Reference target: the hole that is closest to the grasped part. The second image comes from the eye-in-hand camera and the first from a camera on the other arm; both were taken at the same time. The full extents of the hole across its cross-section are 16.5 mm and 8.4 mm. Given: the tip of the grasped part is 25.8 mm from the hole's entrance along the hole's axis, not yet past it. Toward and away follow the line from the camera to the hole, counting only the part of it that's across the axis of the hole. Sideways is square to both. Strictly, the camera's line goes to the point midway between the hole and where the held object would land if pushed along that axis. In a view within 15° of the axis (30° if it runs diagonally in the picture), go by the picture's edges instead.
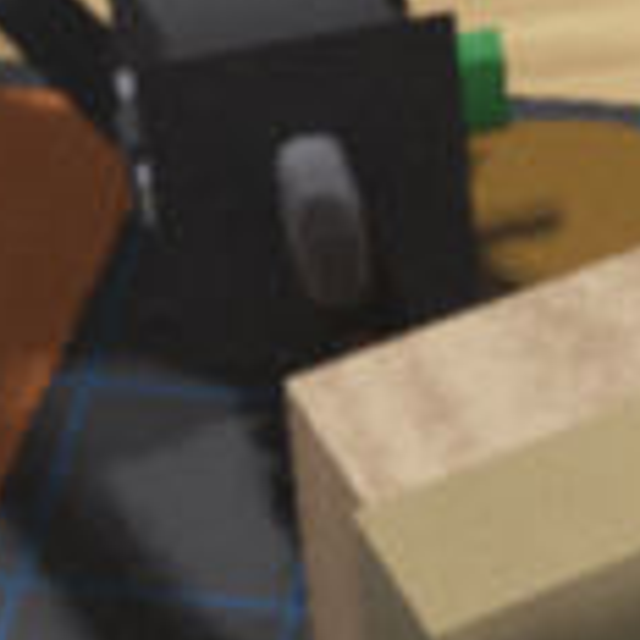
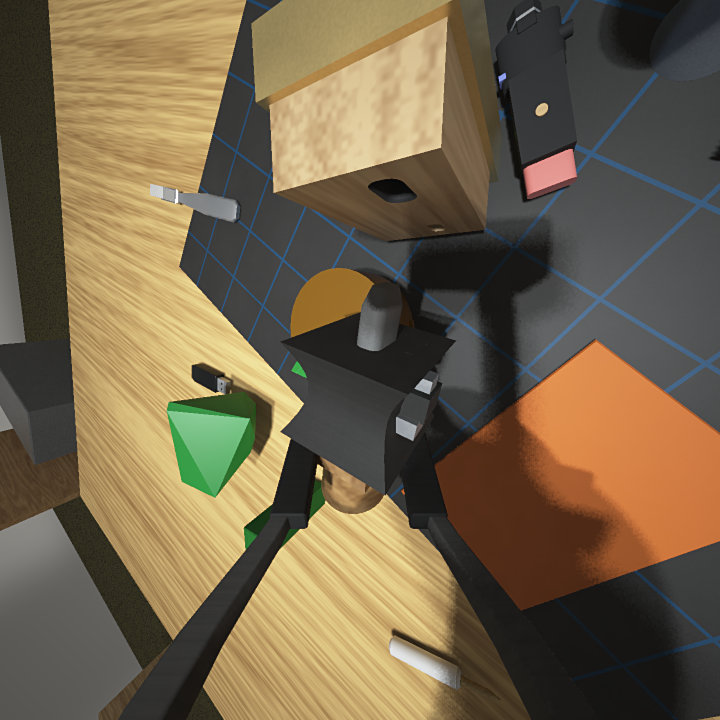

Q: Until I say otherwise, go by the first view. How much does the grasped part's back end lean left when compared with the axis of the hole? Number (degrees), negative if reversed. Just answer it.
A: -9
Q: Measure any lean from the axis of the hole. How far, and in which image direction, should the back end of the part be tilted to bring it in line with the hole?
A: 9° to the left
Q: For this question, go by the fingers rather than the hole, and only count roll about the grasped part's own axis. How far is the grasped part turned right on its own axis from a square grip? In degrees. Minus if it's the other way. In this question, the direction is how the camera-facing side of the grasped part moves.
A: 32
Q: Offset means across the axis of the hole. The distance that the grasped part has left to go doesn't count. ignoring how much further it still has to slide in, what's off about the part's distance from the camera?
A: it's too close
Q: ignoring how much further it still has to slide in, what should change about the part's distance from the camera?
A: make it farther
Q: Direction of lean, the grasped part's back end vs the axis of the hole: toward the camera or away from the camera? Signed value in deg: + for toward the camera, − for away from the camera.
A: -13
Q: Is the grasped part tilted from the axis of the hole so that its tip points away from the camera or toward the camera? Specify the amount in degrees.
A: 13 degrees toward
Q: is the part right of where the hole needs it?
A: yes
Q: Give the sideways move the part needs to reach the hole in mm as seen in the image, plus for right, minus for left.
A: -1.4 mm
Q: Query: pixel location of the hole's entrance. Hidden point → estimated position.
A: [439, 432]
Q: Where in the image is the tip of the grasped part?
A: [341, 271]
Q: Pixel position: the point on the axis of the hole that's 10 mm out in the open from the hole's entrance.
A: [400, 376]
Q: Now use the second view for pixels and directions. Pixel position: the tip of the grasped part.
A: [386, 285]
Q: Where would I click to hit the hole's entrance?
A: [393, 192]
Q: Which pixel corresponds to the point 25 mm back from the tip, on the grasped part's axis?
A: [373, 361]
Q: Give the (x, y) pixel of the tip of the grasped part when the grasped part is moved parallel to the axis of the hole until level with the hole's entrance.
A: [388, 188]
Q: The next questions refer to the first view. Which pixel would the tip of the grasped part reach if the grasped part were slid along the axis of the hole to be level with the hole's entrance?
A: [439, 411]
